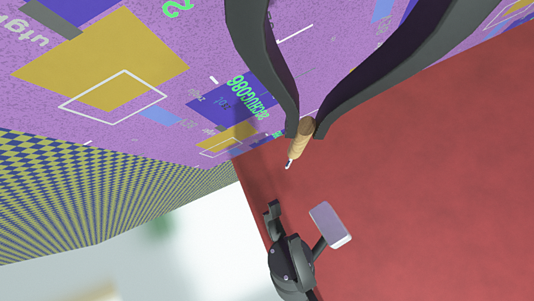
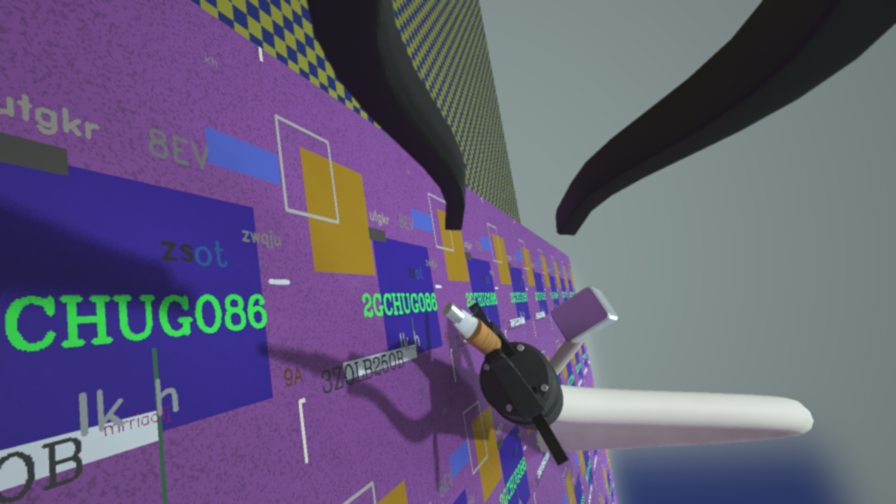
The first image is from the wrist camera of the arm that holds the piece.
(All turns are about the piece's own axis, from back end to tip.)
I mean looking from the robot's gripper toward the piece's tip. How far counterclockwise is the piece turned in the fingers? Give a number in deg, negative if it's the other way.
-29
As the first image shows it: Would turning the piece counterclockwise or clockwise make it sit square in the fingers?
counterclockwise
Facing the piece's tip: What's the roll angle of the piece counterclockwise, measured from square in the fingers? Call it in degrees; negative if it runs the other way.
29
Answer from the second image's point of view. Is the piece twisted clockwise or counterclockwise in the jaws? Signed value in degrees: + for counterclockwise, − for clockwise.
29
